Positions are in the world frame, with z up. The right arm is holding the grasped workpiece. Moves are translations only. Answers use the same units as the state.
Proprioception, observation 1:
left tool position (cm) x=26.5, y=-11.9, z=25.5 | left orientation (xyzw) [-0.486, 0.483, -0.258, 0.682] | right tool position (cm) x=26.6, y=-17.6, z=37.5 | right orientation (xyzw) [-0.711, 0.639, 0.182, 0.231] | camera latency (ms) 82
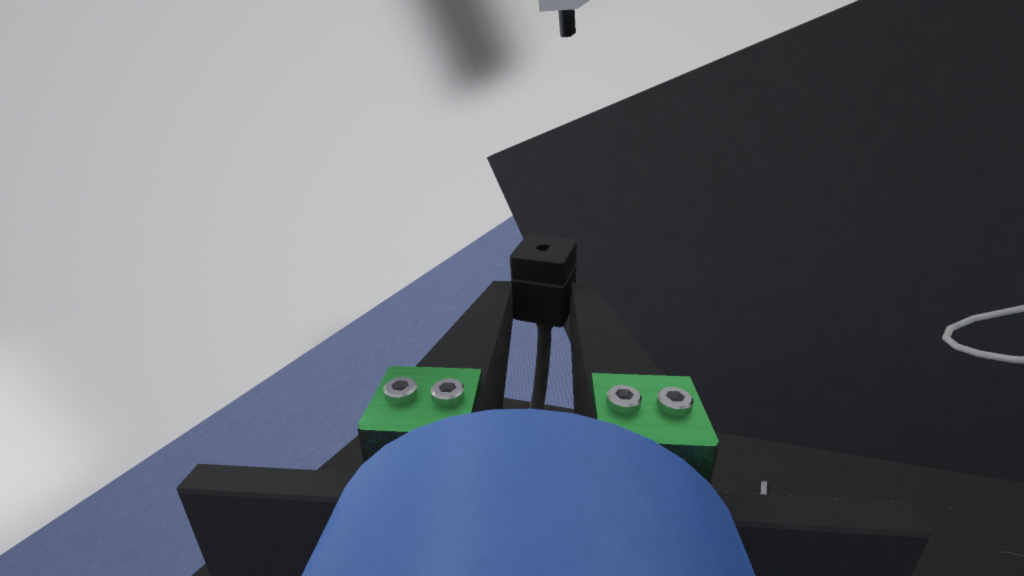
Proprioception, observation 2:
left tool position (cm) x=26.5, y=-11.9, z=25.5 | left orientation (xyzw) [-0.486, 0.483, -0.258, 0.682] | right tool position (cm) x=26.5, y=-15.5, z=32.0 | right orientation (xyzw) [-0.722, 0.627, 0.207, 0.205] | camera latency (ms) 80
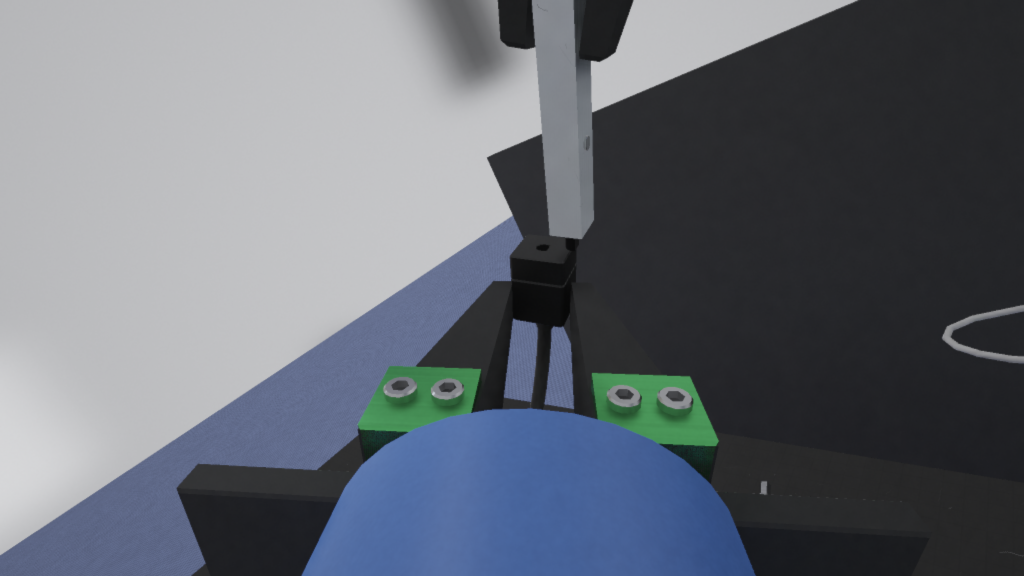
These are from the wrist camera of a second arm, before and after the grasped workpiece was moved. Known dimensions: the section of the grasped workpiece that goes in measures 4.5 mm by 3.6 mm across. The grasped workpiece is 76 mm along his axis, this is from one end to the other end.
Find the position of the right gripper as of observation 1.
x=26.6, y=-17.6, z=37.5

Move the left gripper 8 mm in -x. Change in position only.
x=-0.8, y=0.0, z=0.0
